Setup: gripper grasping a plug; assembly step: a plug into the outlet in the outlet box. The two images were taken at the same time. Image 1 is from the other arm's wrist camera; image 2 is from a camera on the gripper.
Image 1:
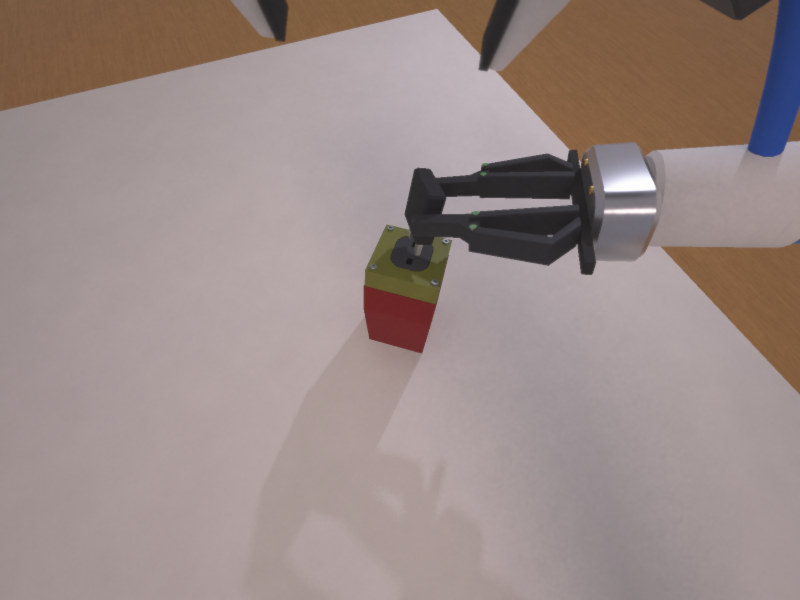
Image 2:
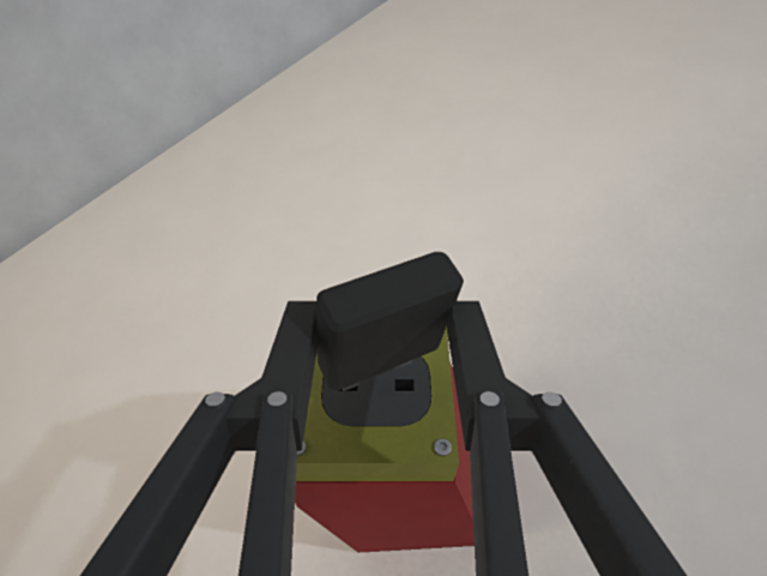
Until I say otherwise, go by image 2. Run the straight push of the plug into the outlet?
No. Swing the plug's tail end 5.3° to the left and 4.0° further from the camera, pivoting on its tip. Twist it 26.3° clockwise, as seen from its tail end. Then push it straight in.

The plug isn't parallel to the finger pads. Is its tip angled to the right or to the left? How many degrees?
Left, 5.4°

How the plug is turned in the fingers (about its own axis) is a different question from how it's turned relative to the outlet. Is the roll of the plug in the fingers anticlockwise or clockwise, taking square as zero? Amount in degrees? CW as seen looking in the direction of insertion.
Anticlockwise, 26.2°
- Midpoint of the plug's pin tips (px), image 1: [413, 244]
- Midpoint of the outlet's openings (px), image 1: [412, 252]
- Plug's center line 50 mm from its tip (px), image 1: [427, 191]
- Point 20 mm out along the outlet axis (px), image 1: [415, 235]
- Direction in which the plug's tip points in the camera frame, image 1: [-0.18, 0.67, 0.72]
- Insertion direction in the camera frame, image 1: [-0.09, 0.63, 0.78]
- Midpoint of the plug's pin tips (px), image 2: [375, 372]
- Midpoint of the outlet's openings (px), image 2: [376, 384]
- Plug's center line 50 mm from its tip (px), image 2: [389, 301]
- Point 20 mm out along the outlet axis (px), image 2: [376, 358]
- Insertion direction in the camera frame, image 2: [0.00, 0.62, 0.79]
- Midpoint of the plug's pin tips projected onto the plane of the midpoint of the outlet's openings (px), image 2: [376, 384]
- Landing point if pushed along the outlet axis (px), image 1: [412, 253]
